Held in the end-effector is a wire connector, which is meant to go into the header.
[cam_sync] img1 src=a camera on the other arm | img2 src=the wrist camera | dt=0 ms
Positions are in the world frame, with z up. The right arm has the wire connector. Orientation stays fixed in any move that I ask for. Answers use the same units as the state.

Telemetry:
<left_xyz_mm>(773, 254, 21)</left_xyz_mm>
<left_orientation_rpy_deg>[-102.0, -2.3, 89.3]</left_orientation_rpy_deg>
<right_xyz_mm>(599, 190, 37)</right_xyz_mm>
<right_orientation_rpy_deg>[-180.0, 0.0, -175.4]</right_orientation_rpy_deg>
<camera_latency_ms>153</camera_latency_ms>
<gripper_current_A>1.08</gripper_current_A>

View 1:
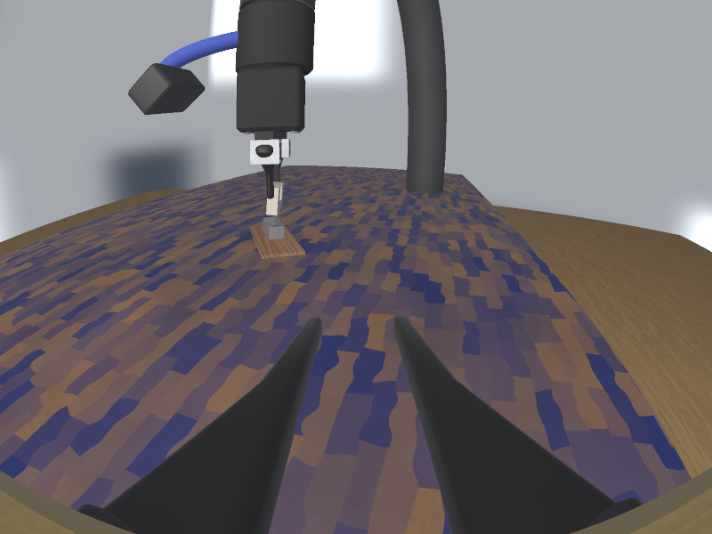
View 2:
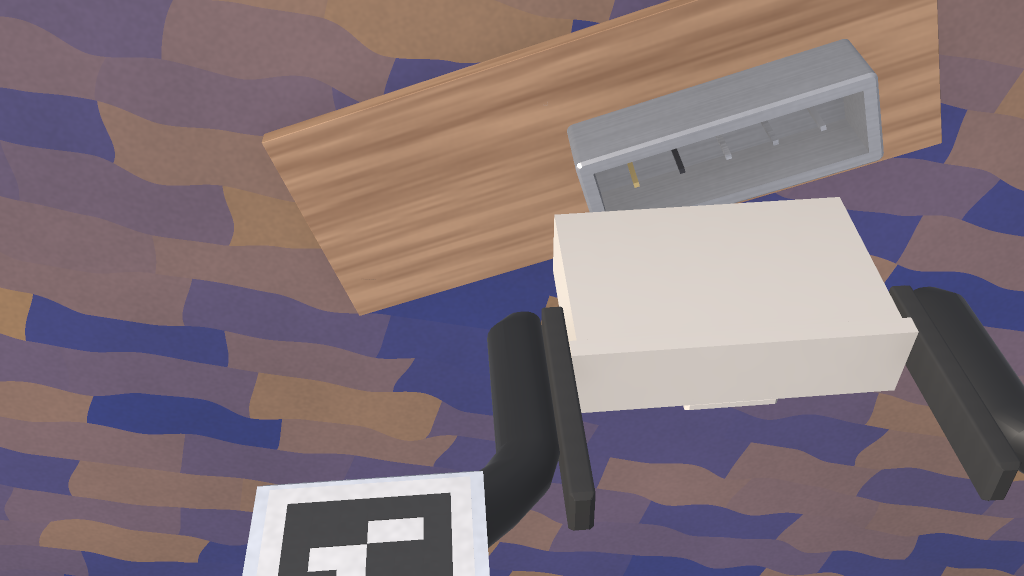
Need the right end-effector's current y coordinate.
190 mm

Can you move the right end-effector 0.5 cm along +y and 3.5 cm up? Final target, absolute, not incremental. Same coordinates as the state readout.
(599, 195, 72)
